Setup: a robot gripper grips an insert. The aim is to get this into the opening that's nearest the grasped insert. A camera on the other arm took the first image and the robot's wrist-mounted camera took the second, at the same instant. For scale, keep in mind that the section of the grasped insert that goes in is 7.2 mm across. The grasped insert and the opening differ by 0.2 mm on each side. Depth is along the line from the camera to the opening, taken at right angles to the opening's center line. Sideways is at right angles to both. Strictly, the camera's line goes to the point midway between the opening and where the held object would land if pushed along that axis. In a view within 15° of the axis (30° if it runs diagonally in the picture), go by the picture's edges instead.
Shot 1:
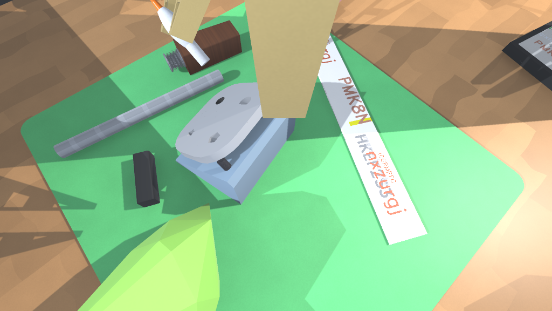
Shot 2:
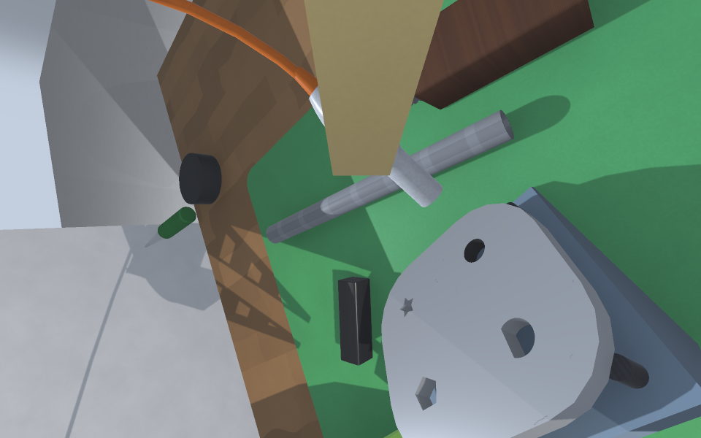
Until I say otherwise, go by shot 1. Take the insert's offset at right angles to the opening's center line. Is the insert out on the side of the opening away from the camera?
Yes
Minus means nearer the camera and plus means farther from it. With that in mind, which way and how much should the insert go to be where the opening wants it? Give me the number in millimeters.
-2.4 mm
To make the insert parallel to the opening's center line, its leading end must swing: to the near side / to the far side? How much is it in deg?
19° to the far side
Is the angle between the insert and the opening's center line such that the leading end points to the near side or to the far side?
near side
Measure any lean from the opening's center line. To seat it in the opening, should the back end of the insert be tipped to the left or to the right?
right
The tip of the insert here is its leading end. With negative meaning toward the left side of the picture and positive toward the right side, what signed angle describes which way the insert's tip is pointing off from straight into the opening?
+3°
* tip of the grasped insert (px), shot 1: (205, 62)
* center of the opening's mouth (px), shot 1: (220, 100)
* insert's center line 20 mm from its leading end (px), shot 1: (183, 36)
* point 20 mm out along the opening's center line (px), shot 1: (201, 77)
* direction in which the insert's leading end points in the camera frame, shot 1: [0.61, 0.72, 0.33]
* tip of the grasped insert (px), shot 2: (432, 197)
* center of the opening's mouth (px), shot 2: (474, 250)
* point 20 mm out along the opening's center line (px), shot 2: (423, 223)
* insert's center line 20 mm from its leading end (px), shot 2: (374, 143)
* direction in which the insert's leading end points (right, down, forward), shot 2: [0.75, 0.64, 0.17]
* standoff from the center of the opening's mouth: 25.0 mm
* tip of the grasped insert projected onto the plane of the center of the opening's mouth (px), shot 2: (497, 235)
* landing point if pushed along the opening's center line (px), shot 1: (228, 92)
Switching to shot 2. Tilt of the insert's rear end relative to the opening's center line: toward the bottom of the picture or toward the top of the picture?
up
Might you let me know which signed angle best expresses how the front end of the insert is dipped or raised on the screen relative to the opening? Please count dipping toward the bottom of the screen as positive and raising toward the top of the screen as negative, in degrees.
+12°
